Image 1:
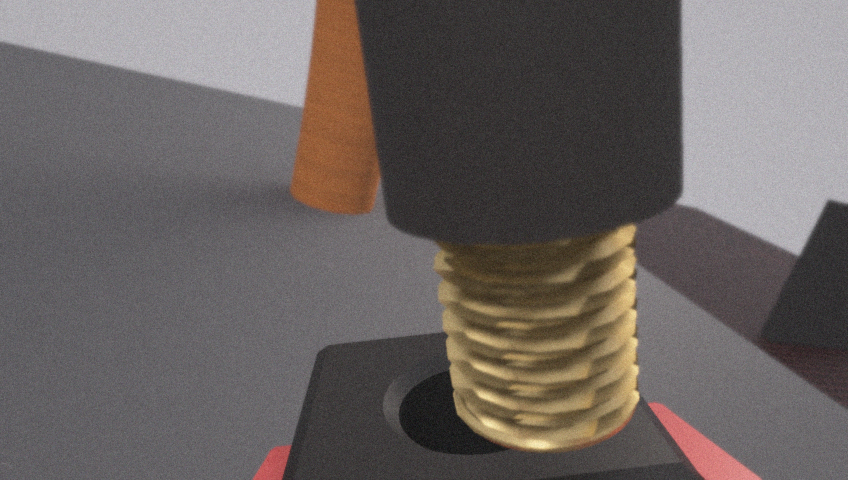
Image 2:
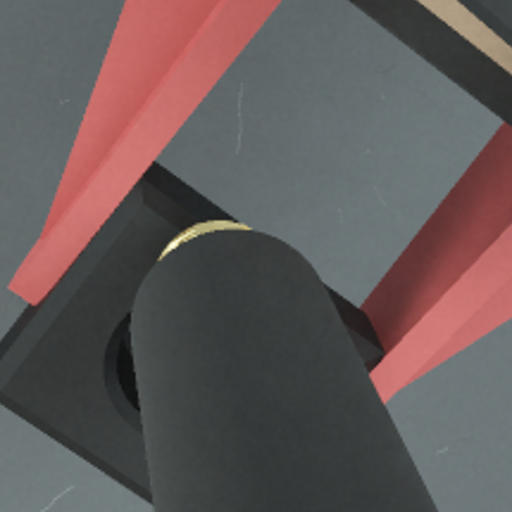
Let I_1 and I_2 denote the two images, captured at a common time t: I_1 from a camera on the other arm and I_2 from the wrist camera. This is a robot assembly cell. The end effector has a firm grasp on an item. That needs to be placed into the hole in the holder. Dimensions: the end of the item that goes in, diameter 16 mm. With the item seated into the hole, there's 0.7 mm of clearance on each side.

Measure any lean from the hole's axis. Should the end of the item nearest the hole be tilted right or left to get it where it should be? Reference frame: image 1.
left
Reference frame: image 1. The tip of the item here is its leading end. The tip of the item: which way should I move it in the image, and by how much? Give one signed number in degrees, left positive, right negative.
2°
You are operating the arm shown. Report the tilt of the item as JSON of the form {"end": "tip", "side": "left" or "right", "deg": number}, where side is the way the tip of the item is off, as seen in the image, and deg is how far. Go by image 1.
{"end": "tip", "side": "right", "deg": 2}
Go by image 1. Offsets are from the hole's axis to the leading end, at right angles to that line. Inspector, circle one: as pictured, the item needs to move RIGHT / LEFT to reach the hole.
Left
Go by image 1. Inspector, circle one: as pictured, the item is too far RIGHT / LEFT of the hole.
Right
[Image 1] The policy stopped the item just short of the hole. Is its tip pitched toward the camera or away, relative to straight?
Its tip is pitched away from the camera.
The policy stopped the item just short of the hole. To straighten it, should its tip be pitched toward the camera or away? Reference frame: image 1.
Its tip should be pitched toward the camera.
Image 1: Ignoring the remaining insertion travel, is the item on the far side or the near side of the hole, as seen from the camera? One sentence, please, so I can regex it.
It is on the near side.
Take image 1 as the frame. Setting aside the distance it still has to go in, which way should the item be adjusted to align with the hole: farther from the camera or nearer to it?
Farther
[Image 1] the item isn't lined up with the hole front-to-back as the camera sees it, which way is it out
forward, toward the camera
